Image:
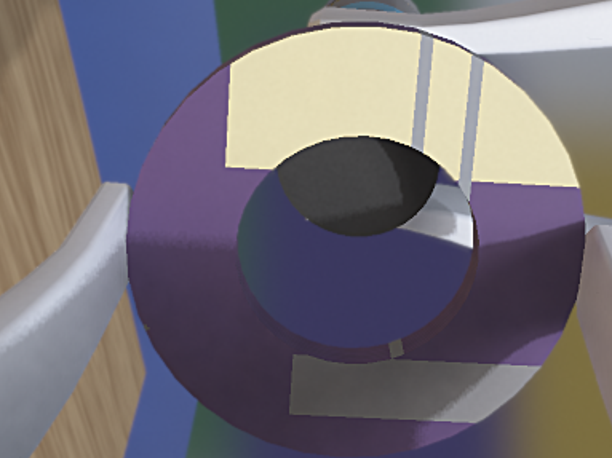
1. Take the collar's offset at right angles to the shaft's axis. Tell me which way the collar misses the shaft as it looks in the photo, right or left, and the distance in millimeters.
Right, 1 millimeter
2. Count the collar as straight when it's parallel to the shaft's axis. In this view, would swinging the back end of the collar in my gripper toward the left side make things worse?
No
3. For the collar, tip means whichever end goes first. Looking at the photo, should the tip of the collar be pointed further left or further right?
It should be pointed further right.
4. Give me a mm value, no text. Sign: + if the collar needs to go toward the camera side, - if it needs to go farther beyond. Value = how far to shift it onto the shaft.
6
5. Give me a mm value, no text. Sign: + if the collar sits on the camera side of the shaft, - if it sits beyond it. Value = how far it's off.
-6
